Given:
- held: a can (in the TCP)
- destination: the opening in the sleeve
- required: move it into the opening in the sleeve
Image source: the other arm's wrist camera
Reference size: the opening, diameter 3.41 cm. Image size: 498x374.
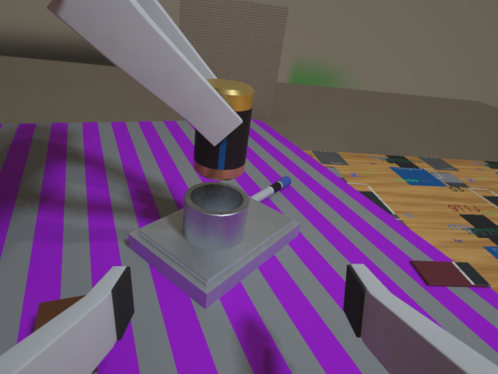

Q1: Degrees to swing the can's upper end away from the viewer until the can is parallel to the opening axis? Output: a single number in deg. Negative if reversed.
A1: 0

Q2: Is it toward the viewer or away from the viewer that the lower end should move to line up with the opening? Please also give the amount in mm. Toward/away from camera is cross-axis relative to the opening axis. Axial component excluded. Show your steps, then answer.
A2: Lower end at (218, 170), opening at (217, 197)
Gap along the axis ≈ 19.8 mm
Pushed straight in, it lands at (216, 198)
Its miss has a component of 1.2 px toward the viewer
Scale that way ≈ 0.8 px/mm
Offset = 1.2 / 0.8 = 1.5 mm
Answer: away, 1.5 mm

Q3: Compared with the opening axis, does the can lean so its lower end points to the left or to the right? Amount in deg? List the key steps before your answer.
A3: Lower end at (218, 170)
50 mm back along its center line: (226, 86)
If it were straight, that would be at (226, 87)
The difference has a component of 0.1 px to the left
At about 1.86 px/mm, that's 0.1 / 1.86 = 0.1 mm
Its upper end leans asin(0.1 / 50) = 0° that way
Answer: 0°
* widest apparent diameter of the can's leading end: 44 px
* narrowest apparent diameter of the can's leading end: 19 px
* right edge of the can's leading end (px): (240, 172)
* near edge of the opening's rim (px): (215, 211)
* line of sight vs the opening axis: 59°
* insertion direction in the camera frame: [-0.12, 0.88, 0.46]
